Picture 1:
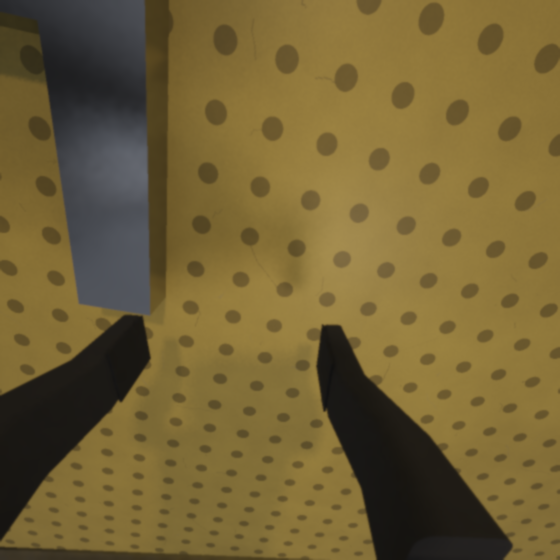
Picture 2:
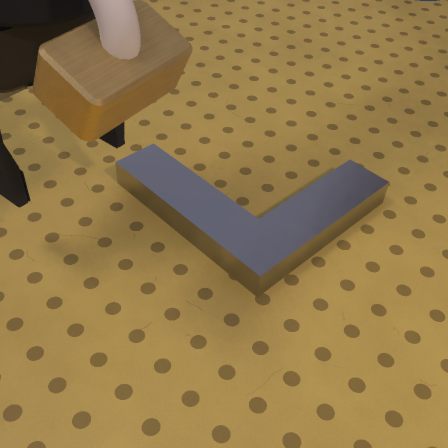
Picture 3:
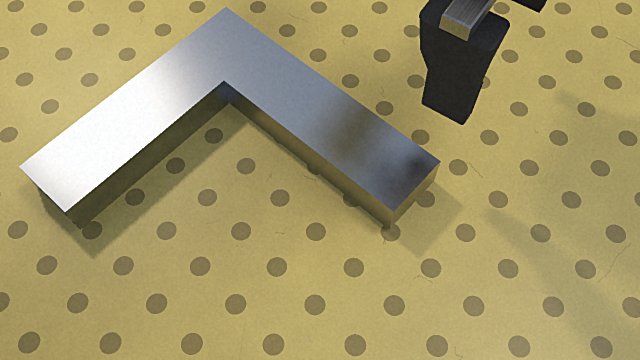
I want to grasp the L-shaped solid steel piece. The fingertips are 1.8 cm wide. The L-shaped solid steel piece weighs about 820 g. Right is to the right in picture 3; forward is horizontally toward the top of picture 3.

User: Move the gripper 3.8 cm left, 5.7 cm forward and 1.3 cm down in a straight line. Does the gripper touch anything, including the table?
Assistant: No
